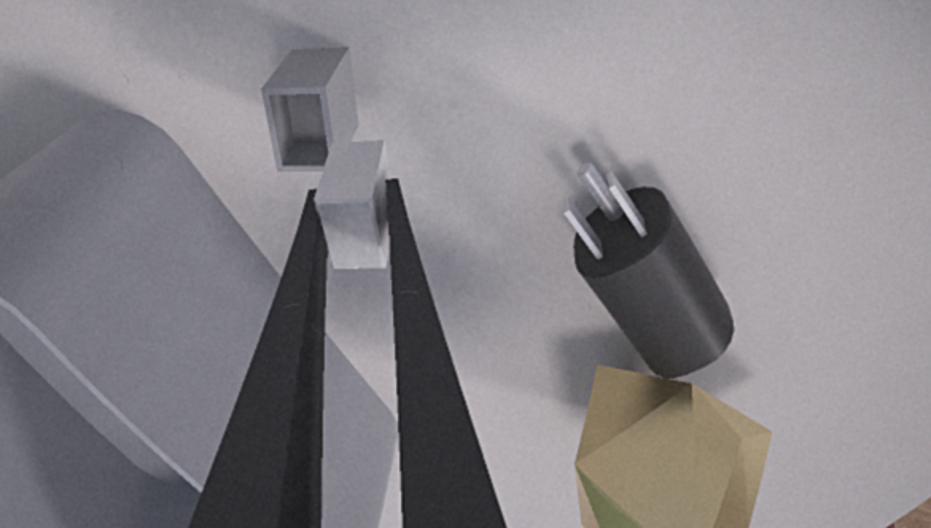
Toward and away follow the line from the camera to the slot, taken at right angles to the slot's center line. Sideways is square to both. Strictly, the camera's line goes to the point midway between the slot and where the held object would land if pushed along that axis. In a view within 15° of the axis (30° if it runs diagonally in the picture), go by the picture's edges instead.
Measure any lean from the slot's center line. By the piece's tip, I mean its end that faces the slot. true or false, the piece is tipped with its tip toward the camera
true
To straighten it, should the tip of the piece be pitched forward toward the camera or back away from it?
The tip should be pitched back away from the camera.
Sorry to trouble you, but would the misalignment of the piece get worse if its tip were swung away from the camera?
No
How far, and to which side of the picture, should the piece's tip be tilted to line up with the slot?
4.5° to the right
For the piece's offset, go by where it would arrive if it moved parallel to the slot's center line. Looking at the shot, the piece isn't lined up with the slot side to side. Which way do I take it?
Left
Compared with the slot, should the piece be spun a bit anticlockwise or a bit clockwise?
clockwise
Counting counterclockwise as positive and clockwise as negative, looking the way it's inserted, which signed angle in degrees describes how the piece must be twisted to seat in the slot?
-2.4°
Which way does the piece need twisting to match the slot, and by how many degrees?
Clockwise, 2.4°
